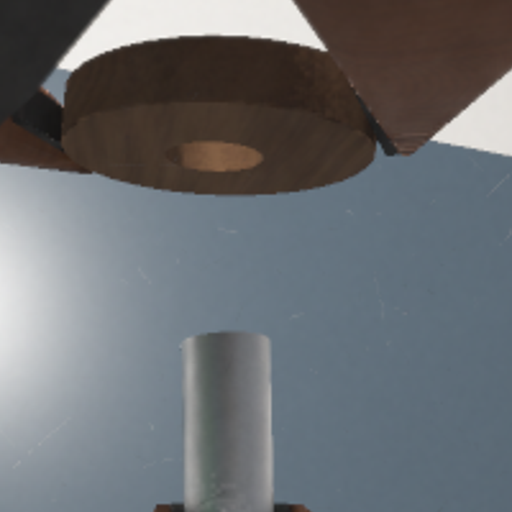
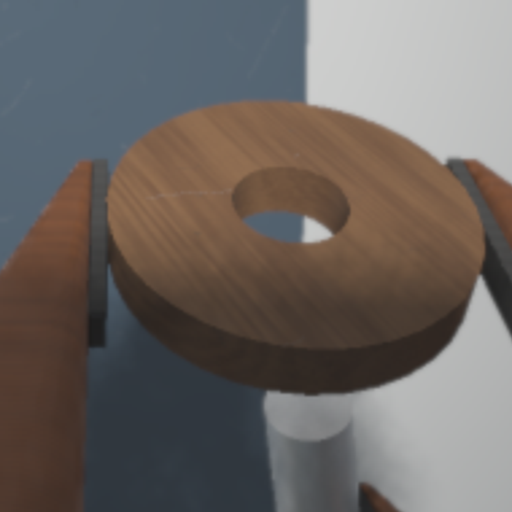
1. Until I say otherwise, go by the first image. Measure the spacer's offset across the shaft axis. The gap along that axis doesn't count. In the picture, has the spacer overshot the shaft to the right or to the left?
It has overshot to the left.

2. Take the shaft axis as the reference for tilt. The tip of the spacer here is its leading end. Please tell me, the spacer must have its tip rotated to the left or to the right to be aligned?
To the right.

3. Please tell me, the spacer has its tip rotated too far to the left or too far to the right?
Too far to the left.

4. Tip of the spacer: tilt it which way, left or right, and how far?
7° to the right

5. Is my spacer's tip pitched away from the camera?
Yes.

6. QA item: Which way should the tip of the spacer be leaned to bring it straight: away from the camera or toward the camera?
The tip should be leaned 10° toward the camera.

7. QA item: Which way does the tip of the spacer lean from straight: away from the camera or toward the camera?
The tip leans 10° away from the camera.
